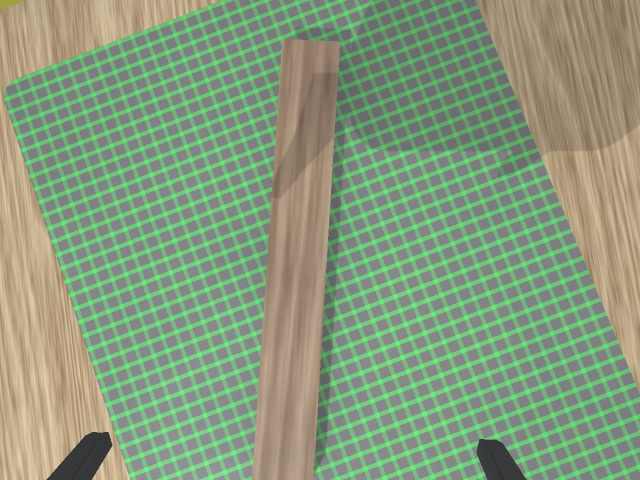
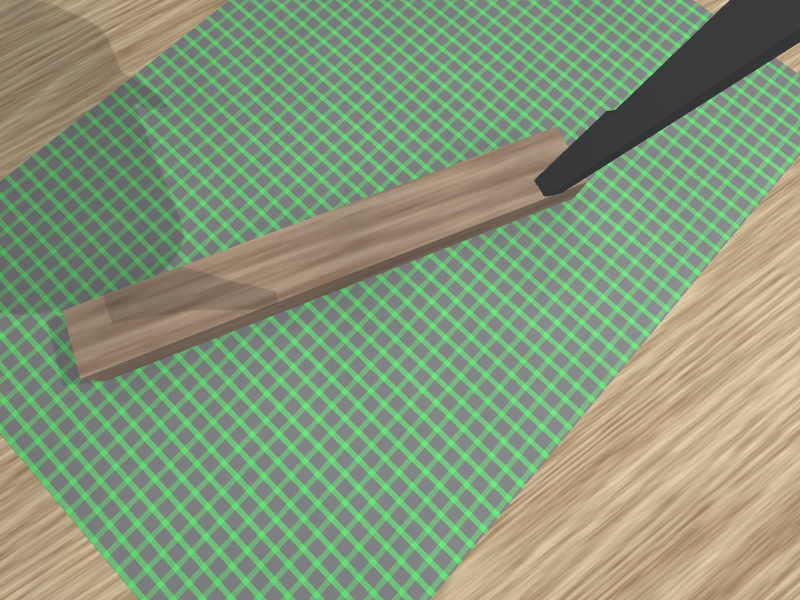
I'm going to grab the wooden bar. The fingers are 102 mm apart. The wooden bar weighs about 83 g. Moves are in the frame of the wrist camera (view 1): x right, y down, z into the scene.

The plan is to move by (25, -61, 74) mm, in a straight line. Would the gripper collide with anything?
No

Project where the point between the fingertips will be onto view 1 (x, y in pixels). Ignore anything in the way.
(355, 230)
